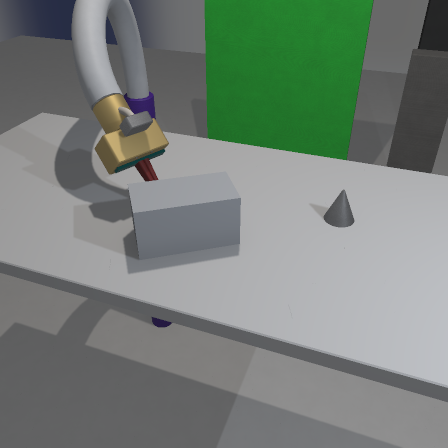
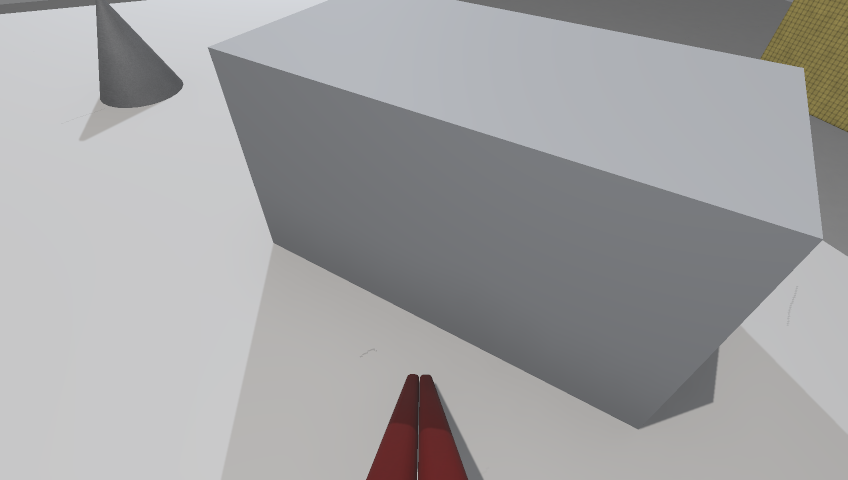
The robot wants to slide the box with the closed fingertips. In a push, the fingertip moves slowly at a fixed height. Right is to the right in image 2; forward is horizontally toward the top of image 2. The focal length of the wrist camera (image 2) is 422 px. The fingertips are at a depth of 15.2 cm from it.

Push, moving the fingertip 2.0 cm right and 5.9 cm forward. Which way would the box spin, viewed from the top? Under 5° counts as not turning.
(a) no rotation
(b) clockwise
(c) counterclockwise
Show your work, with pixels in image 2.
The push goes from (419, 384) to (464, 262).
In image 2, it goes mostly up.
The center of mass is at (484, 173). Projected to the push's height, it's at (474, 245).
The push's line passes through the center of mass.
Pushing up, through the center of mass, slides it with almost no turn.
Answer: a

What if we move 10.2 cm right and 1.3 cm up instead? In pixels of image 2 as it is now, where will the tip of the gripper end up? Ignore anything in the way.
(718, 368)
